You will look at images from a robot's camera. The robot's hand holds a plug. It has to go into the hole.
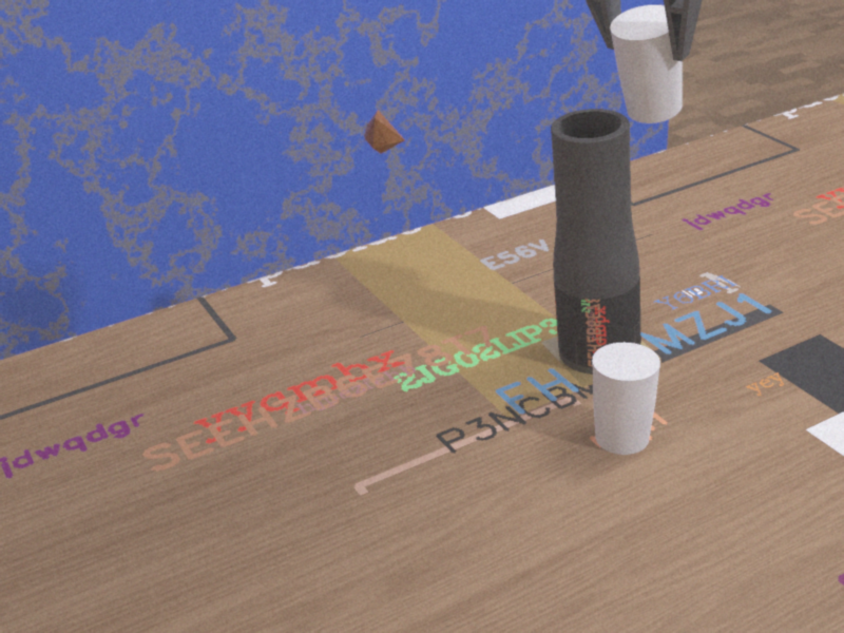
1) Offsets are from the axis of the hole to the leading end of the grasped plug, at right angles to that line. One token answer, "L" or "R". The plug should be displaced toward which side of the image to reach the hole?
L
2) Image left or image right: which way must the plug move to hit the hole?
Image left
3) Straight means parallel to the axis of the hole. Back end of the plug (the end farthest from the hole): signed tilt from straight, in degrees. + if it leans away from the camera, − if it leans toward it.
-8.1°
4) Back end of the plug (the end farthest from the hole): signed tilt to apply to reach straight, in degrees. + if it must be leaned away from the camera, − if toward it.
8.1°
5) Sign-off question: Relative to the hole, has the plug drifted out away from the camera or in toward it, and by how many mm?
Out away from the camera, 8 mm
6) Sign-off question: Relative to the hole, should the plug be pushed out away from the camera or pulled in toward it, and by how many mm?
In toward the camera, 8 mm
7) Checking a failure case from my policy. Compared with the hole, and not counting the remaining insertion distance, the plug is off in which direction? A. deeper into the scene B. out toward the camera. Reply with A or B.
A
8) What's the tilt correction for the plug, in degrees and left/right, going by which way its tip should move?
5.2° left
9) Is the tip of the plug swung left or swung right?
It's swung right.
